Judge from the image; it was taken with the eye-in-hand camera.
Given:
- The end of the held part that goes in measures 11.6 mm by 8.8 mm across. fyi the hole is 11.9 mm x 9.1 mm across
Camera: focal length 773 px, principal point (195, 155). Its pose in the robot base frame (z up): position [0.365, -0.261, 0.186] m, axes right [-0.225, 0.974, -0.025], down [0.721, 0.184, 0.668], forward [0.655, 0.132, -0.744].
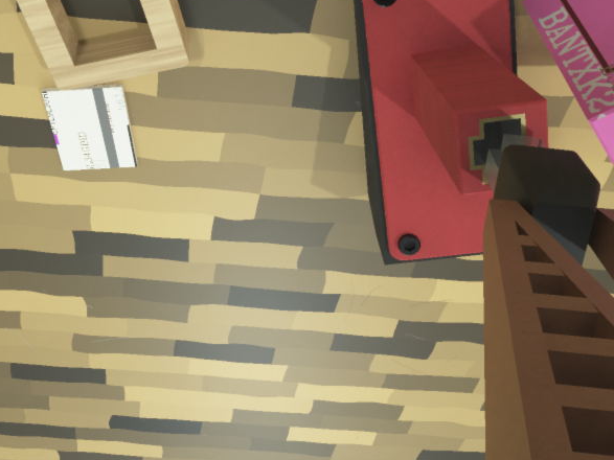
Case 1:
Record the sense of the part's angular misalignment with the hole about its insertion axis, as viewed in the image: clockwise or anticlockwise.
clockwise

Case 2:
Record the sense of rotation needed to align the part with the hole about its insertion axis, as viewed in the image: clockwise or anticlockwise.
anticlockwise

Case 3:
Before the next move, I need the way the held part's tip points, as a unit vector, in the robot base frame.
[0.31, 0.24, -0.92]

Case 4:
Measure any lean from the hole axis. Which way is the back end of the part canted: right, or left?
It's canted left.

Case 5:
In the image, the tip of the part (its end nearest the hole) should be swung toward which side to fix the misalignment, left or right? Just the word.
left

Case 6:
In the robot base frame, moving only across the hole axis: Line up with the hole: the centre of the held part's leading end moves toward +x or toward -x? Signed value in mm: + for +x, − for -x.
-1.6

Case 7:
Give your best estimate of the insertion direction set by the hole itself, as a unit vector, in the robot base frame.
[0.36, 0.16, -0.92]

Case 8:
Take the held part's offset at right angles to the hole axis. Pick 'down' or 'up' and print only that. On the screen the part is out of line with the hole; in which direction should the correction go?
up

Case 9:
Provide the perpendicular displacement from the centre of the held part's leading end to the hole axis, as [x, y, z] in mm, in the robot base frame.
[-1.6, -2.9, -1.1]

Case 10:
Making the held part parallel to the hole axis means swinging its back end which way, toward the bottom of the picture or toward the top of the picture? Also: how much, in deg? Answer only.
Up, 1 degree
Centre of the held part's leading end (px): (515, 163)
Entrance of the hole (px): (503, 149)
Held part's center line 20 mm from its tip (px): (537, 204)
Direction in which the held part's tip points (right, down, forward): [0.19, -0.35, 0.92]
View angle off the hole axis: 24 degrees

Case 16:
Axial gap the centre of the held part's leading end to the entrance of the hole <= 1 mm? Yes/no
Yes
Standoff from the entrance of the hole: 0.7 mm
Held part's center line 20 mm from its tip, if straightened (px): (549, 202)
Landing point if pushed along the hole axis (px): (514, 161)
